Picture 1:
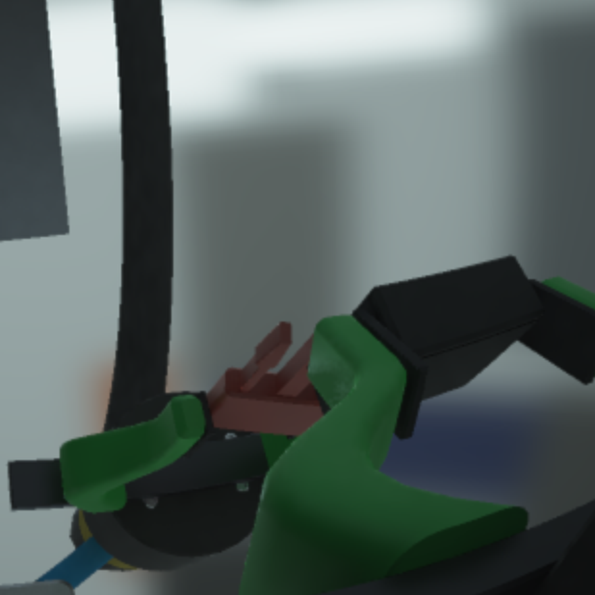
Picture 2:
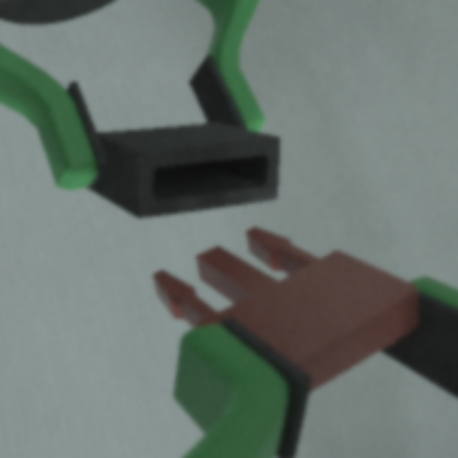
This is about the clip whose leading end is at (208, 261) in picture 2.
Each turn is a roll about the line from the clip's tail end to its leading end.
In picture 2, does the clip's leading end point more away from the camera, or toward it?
Away
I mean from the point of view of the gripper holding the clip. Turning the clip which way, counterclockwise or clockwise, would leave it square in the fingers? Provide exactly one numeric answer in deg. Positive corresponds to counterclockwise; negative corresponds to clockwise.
-17
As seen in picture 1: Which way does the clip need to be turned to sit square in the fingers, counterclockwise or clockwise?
Counterclockwise
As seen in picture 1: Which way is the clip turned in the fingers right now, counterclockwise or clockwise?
Clockwise
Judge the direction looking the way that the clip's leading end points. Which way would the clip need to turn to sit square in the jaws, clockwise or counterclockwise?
Clockwise
